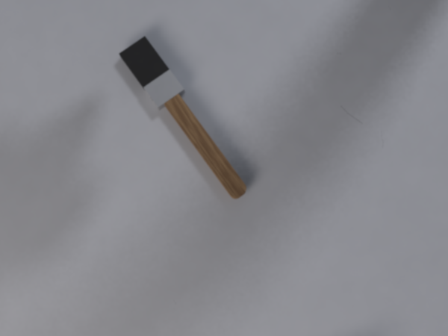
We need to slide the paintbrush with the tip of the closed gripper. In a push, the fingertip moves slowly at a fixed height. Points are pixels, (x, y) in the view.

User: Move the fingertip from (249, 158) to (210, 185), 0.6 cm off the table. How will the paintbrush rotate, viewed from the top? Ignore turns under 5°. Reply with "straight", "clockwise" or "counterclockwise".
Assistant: clockwise
